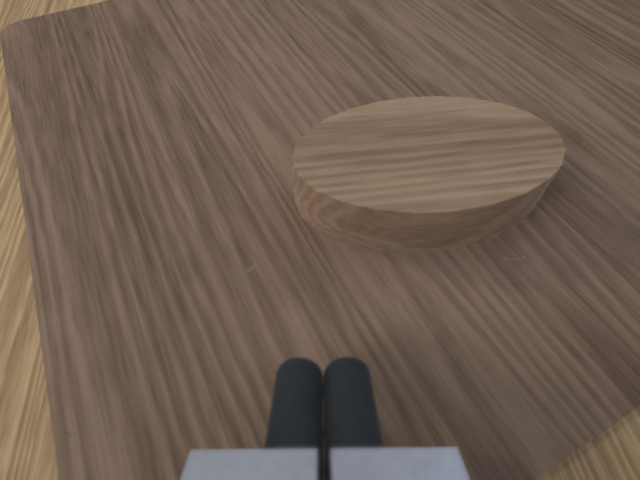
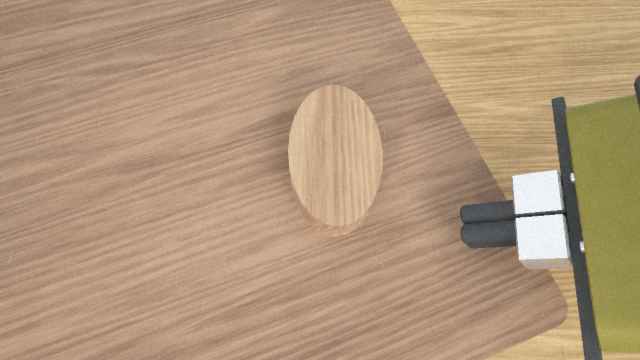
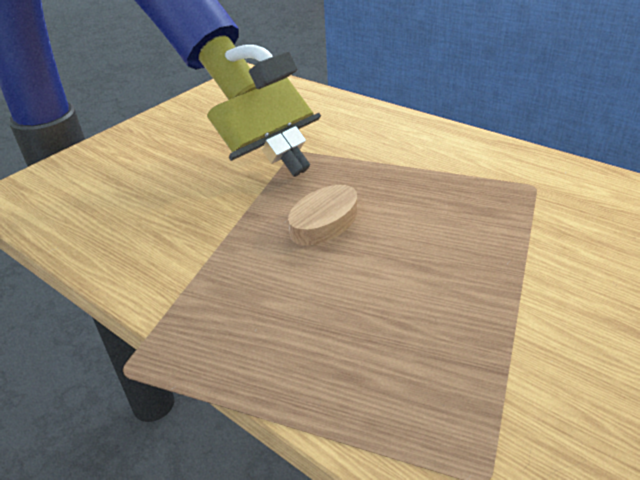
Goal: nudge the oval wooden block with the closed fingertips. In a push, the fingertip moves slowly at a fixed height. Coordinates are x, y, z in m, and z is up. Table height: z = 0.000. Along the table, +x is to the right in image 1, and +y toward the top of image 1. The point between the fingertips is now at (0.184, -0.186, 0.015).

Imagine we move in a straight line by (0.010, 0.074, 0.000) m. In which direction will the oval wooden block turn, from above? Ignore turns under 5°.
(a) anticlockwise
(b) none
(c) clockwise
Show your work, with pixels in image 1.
The push goes from (323, 388) to (350, 167).
In image 1, it goes mostly up.
The center of mass is at (423, 170). Projected to the push's height, it's at (425, 161).
The push's line passes left of the center of mass.
Pushing up, left of the center of mass, turns it clockwise.
Answer: c
